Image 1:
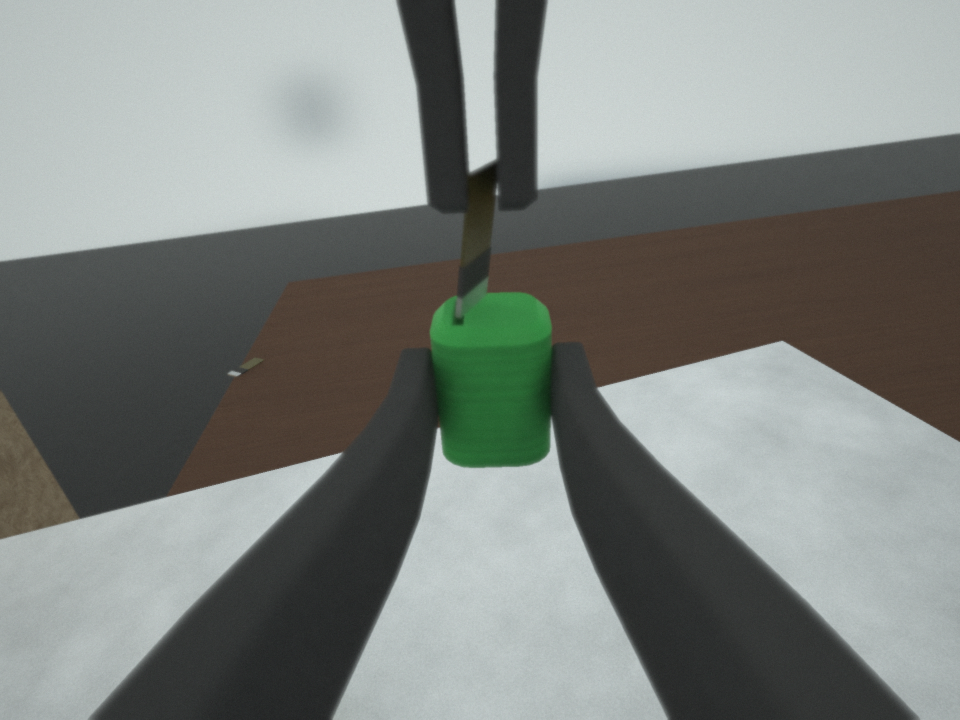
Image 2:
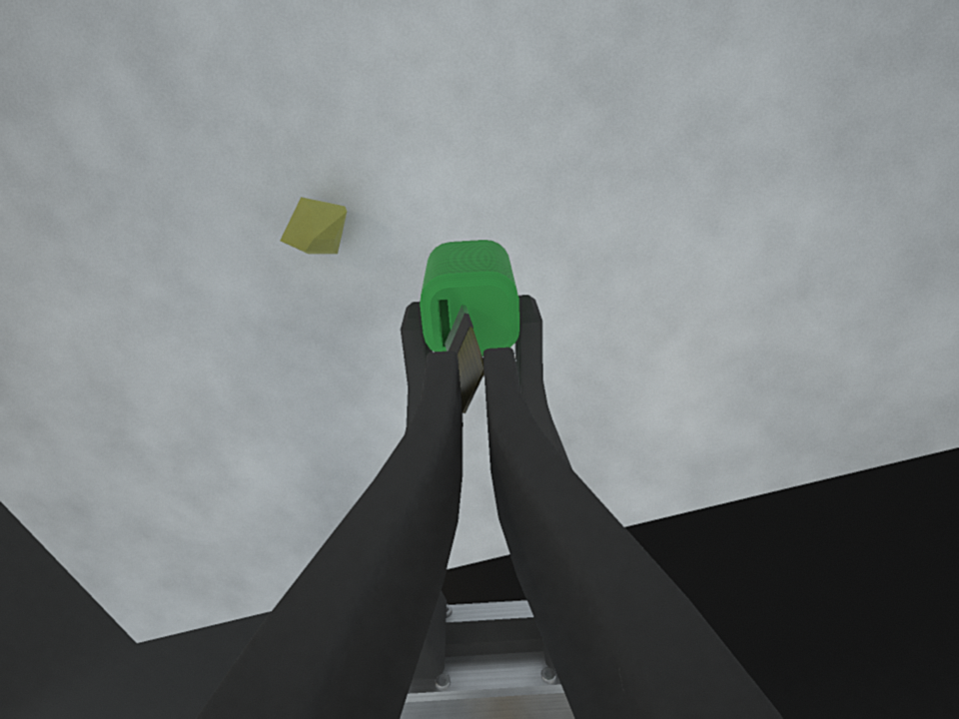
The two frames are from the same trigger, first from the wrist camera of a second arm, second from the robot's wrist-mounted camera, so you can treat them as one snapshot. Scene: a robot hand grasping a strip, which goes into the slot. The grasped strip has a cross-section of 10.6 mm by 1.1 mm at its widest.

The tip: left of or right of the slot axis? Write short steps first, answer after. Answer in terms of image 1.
Tip at (471, 305), slot at (459, 311)
Gap along the axis ≈ 1.1 mm
Pushed straight in, it lands at (471, 310)
Its miss has a component of 12.6 px right
Scale that way ≈ 5.33 px/mm
Offset = 12.6 / 5.33 = 2.4 mm
=> right
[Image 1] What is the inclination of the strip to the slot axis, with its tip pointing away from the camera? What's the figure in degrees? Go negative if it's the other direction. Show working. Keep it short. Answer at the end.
If it were straight, the strip would be seen about 67° from end-on
It's seen about 60° from end-on
Its back end leans 67 - 60 = 7° towards the camera, so its tip points away from the camera
=> 7
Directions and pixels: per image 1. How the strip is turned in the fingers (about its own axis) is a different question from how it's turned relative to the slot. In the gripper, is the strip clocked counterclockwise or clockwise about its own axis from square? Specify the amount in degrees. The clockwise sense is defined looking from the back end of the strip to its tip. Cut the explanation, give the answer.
clockwise, 26°
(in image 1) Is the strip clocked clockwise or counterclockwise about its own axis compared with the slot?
clockwise
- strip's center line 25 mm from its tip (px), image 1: (483, 171)
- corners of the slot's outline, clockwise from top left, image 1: (455, 299), (466, 299), (463, 324), (451, 325)
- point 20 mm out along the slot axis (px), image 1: (451, 204)
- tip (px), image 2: (455, 324)
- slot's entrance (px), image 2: (445, 324)
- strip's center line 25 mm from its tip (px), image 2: (473, 389)
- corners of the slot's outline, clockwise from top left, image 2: (438, 300), (447, 299), (451, 347), (442, 347)
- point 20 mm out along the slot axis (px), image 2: (442, 364)
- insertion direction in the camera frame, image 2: [-0.03, -0.45, 0.89]
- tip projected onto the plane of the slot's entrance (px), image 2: (455, 323)
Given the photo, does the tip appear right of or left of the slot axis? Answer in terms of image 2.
right
